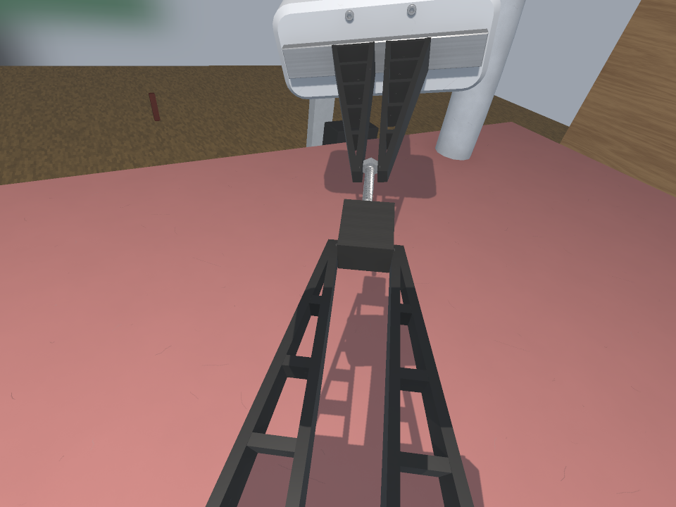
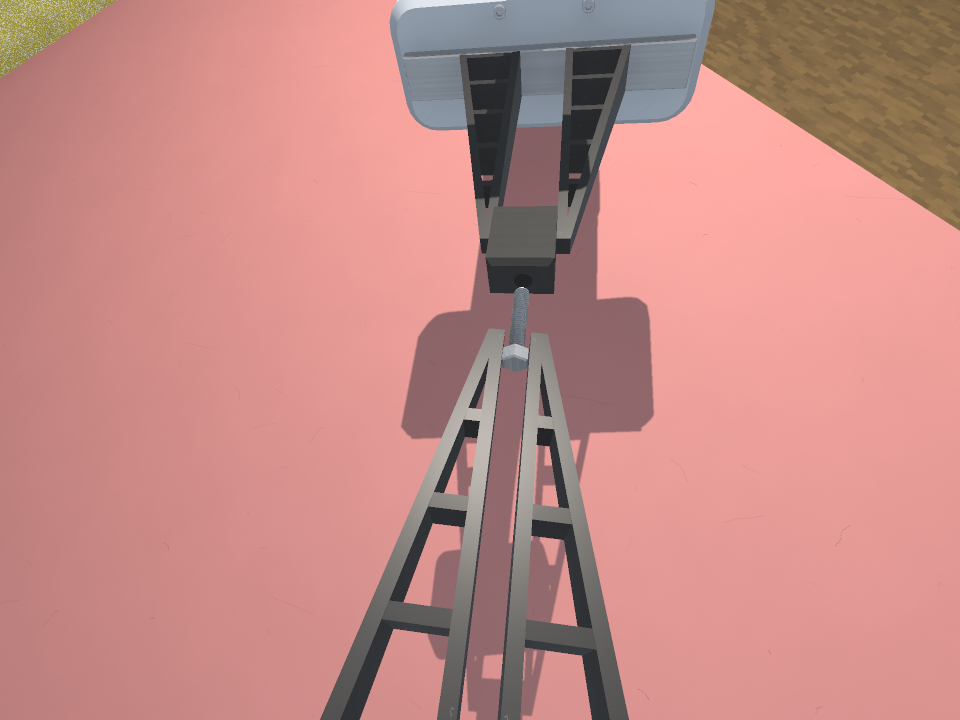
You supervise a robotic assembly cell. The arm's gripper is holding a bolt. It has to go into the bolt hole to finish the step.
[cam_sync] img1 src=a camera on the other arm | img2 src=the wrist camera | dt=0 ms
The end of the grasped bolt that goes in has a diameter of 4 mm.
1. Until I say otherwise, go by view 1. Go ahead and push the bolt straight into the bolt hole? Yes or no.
Yes. It's lined up and straight, so slide it straight in.
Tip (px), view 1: x=367, y=203
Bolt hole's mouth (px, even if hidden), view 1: x=366, y=211
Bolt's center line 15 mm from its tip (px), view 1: x=369, y=177
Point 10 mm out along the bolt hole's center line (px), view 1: x=368, y=192
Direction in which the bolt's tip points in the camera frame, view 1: [-0.11, 0.80, -0.59]
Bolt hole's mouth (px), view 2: x=523, y=280
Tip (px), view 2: x=522, y=292
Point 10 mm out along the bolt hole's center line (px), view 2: x=520, y=308
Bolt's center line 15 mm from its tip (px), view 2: x=517, y=336
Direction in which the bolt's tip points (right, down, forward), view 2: [0.12, -0.81, 0.57]
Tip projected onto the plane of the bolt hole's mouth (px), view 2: x=523, y=281
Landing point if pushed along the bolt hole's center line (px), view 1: x=366, y=211

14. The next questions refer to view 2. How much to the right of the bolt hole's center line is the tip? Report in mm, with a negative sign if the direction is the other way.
0.0
